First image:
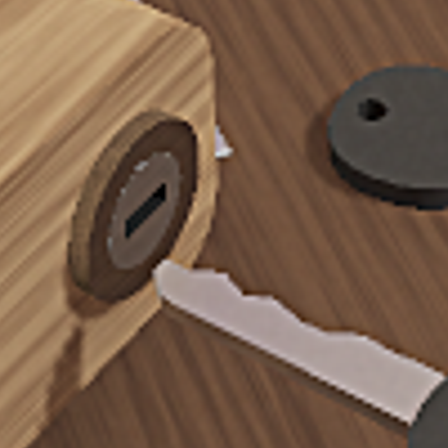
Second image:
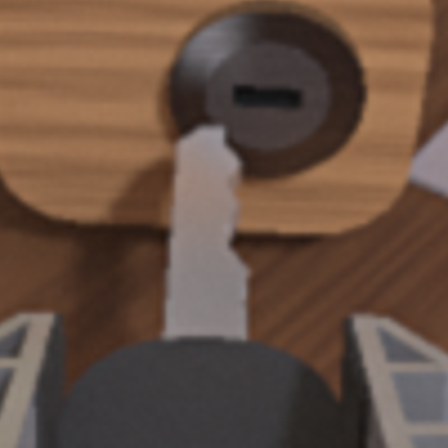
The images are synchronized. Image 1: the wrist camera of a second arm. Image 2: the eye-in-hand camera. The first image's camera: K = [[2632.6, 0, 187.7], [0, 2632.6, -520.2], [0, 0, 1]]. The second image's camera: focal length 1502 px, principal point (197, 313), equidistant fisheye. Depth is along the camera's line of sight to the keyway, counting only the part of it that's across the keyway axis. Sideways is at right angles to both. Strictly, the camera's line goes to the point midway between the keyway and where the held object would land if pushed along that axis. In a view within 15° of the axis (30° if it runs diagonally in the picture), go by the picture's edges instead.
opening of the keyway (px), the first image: (144, 210)
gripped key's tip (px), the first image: (160, 273)
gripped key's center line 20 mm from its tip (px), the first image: (321, 353)
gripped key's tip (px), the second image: (213, 136)
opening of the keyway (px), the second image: (267, 97)
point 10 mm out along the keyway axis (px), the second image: (269, 151)
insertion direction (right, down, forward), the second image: [0.02, -0.64, 0.77]
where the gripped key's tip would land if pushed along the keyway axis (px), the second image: (214, 105)
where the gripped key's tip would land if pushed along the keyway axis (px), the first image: (115, 250)
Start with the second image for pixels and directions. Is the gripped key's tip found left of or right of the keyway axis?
left
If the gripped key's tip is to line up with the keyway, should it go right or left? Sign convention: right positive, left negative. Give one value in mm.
5
